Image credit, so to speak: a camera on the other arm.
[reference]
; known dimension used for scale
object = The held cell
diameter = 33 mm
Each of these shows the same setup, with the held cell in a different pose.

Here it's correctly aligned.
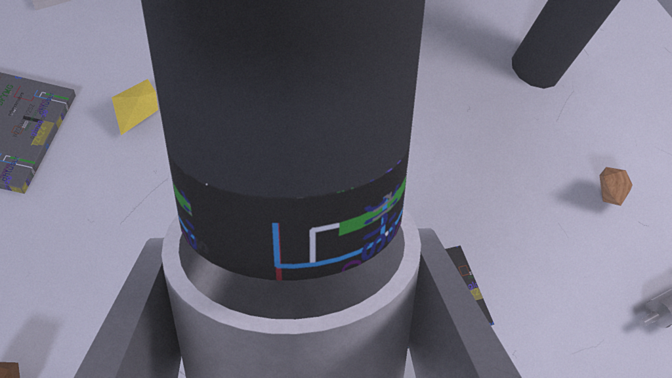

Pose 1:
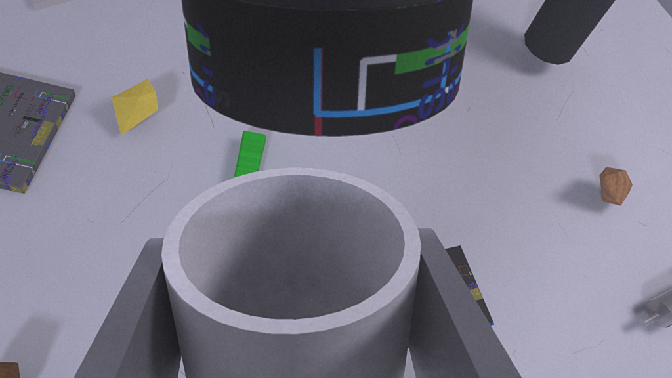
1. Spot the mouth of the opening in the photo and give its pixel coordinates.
(293, 235)
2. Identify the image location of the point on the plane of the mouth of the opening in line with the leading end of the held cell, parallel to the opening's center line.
(324, 243)
